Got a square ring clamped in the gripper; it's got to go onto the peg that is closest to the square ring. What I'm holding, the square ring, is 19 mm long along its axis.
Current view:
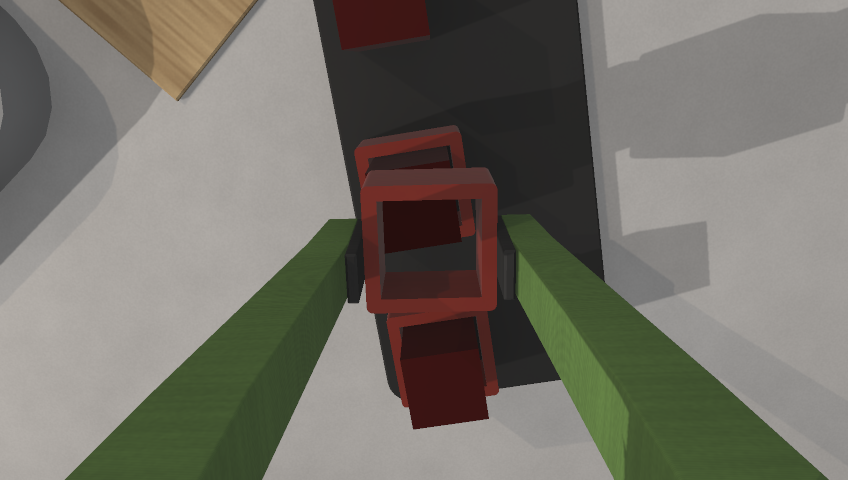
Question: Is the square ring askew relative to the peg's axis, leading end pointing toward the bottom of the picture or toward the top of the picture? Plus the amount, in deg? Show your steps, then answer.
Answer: Leading end at (429, 227)
10 mm back along its center line: (429, 239)
If it were straight, that would be at (429, 237)
The difference has a component of 1.2 px toward the bottom of the picture
At about 4.03 px/mm, that's 1.2 / 4.03 = 0.3 mm
Its back end leans asin(0.3 / 10) = 2° that way, so its leading end points toward the top of the picture
=> up, 2 deg
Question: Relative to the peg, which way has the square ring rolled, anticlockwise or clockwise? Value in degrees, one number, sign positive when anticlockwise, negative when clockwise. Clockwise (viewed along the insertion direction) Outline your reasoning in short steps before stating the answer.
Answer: Across its leading end, its midline runs from (370, 229) to (489, 226)
Matched to the peg, that would run from (370, 236) to (488, 218)
So it's rolled about 8° clockwise
=> -8
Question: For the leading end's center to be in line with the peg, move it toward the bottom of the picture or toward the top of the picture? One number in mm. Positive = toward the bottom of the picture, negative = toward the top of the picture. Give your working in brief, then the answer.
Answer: Leading end at (429, 227), peg at (414, 208)
Gap along the axis ≈ 1.5 mm
Pushed straight on, it lands at (429, 226)
Its miss has a component of 17.9 px toward the bottom of the picture
Scale that way ≈ 3.82 px/mm
Offset = 17.9 / 3.82 = 4.7 mm
=> -4.7
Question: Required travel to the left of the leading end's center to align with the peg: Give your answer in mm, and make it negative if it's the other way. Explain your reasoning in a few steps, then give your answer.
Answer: Leading end at (429, 227), peg at (414, 208)
Gap along the axis ≈ 1.5 mm
Pushed straight on, it lands at (429, 226)
Its miss has a component of 15.6 px to the right
Scale that way ≈ 3.92 px/mm
Offset = 15.6 / 3.92 = 4.0 mm
=> 4.0
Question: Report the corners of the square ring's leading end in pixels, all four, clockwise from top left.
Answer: (366, 170), (489, 167), (489, 282), (372, 284)
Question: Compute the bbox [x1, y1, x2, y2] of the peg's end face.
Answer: [364, 160, 461, 254]
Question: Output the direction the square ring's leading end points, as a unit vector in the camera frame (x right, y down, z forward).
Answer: [0.00, -0.29, 0.96]
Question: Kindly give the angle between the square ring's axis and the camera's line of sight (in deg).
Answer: 16 deg
